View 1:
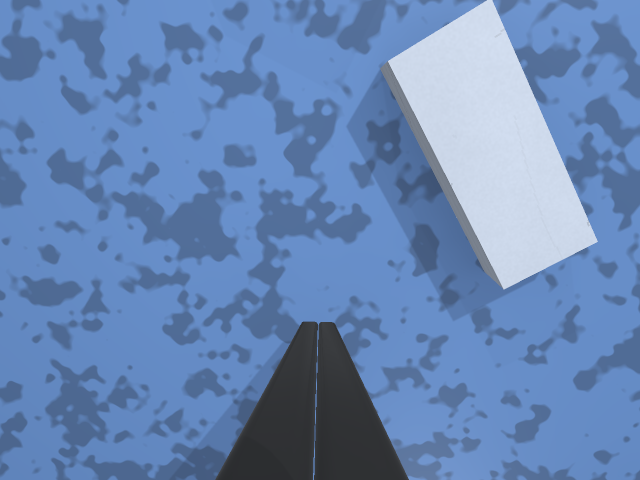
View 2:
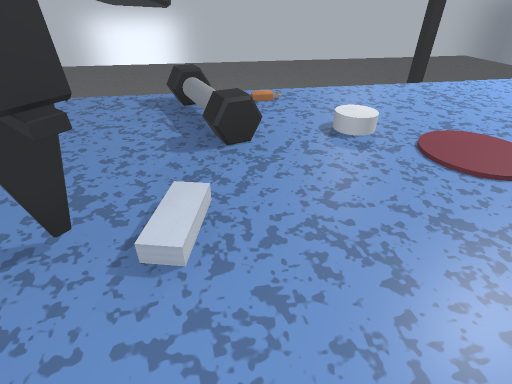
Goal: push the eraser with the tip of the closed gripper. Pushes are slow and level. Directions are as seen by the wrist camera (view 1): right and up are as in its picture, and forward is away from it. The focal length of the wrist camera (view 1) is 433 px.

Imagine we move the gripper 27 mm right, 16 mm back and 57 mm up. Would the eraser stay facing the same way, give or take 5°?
No
